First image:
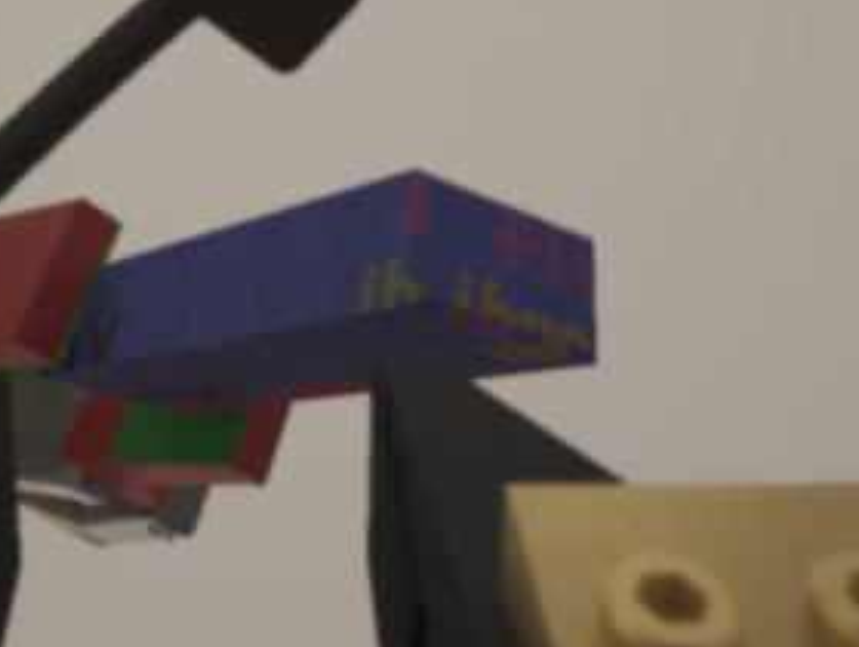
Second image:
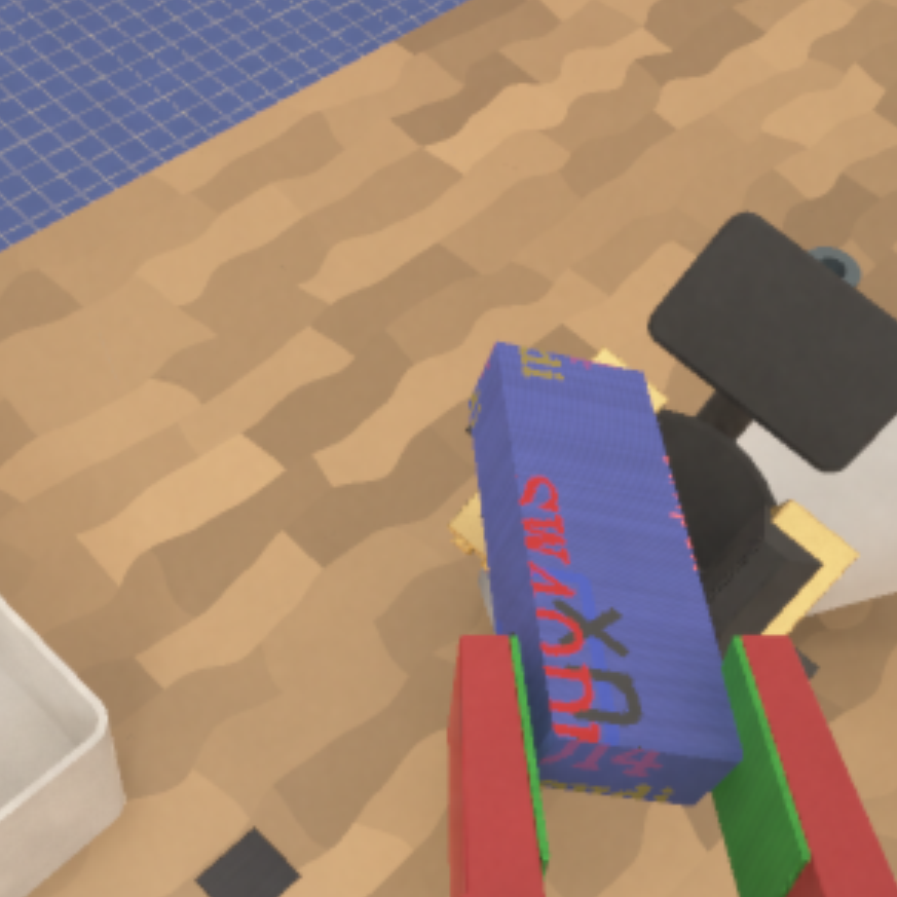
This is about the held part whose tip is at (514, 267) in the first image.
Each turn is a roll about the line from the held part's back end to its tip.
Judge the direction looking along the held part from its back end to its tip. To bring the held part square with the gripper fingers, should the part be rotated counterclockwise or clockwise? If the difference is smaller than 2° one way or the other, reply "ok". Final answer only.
Counterclockwise

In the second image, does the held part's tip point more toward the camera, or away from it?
Away

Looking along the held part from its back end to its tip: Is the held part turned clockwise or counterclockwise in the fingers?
Clockwise

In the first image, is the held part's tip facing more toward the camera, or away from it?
Toward
